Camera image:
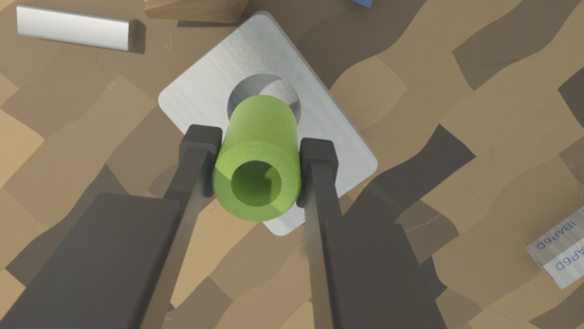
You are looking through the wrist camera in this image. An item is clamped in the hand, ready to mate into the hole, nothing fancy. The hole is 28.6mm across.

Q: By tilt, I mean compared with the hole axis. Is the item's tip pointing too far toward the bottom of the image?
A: No
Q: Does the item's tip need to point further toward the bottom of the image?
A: Yes
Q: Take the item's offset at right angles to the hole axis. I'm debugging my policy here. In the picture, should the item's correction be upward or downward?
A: Upward
